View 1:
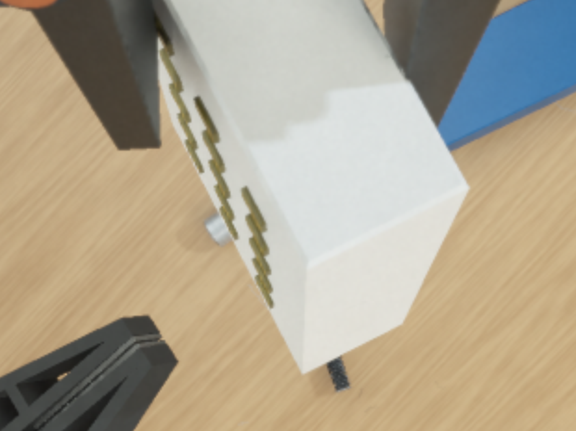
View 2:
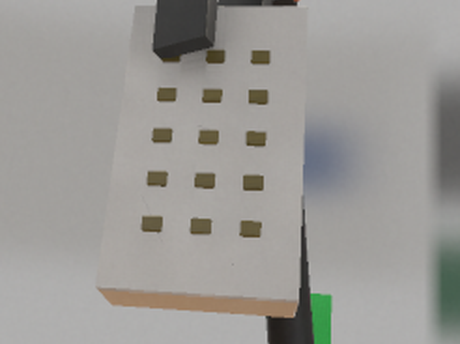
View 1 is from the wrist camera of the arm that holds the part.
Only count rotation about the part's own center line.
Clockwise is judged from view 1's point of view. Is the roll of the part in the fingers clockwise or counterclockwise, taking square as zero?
Counterclockwise
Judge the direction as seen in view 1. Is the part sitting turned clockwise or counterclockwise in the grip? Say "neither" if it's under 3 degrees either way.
Counterclockwise
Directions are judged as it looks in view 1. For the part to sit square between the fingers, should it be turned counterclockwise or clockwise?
Clockwise
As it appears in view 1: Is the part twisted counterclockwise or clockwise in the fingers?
Counterclockwise
